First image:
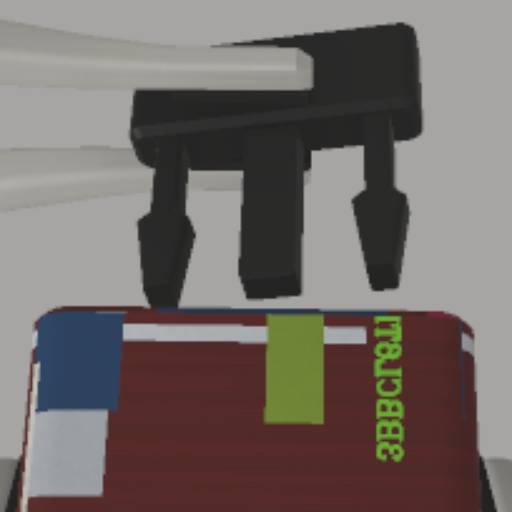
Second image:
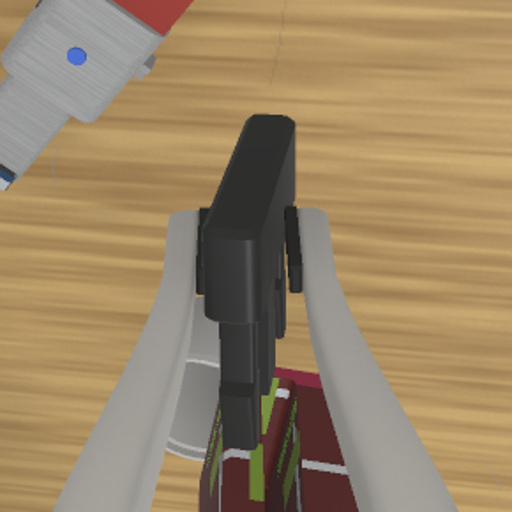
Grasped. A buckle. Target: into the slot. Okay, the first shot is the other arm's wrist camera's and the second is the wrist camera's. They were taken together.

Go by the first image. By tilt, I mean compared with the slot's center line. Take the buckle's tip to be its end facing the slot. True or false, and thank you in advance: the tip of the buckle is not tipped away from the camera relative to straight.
True
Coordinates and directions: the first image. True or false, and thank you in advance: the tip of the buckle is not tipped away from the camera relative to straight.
True
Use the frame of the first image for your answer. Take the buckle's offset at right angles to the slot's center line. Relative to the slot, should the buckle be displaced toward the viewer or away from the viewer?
Toward the viewer
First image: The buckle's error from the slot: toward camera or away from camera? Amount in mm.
Away from camera, 6.6 mm.
